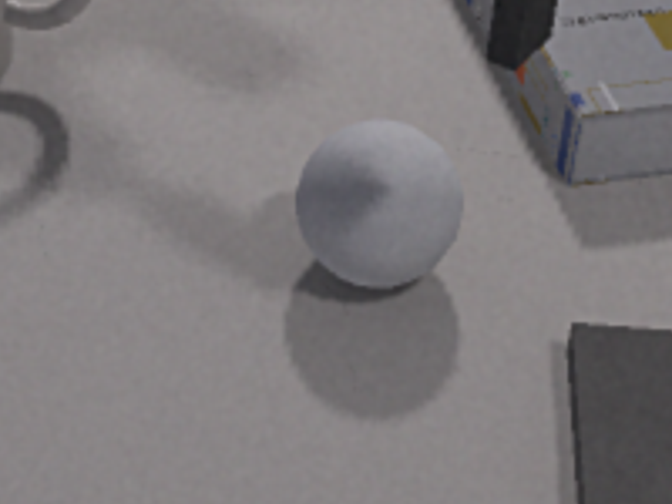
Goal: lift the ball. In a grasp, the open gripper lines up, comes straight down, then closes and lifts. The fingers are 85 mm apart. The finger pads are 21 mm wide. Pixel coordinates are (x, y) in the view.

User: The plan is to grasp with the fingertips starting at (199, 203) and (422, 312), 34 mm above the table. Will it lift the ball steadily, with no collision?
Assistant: No
